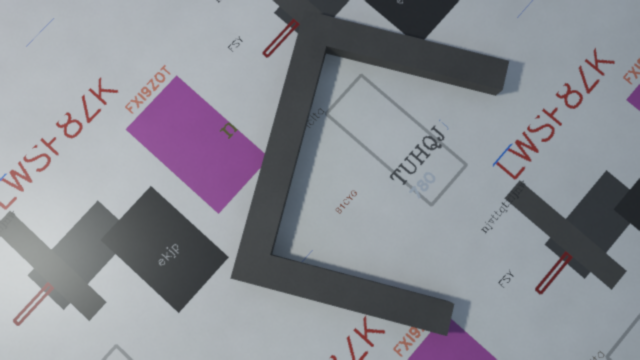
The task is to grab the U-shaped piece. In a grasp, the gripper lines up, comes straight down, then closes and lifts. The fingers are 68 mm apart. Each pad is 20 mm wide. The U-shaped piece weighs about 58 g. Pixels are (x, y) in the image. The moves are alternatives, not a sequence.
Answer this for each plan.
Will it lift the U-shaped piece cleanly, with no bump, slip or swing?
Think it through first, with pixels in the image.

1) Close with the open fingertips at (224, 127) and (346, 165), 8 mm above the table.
Way in: clear.
The fingers overlap it by 4 mm from their tips.
Width at the pads: 16 mm
Once gripped, the pads press on it head-on.
Weight: about 58 g
Center of mass: (342, 161), 33 mm horizontally from the middle of where it's gripped
The pads can hold that.
Answer: Yes.

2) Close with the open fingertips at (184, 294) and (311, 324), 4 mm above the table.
Way in: clear.
Between the pads: nothing. They close 3 mm to the side of it.
Answer: No.
